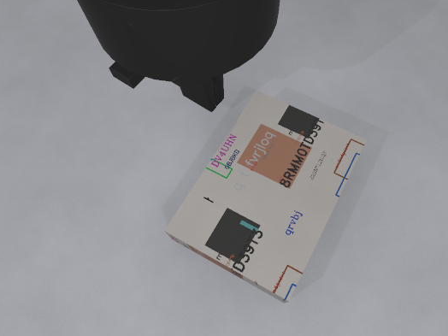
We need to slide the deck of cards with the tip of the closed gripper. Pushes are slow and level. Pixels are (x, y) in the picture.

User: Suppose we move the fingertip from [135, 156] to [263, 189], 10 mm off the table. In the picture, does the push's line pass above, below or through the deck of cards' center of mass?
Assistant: Through it

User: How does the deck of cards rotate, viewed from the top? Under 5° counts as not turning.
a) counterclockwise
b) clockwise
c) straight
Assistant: c
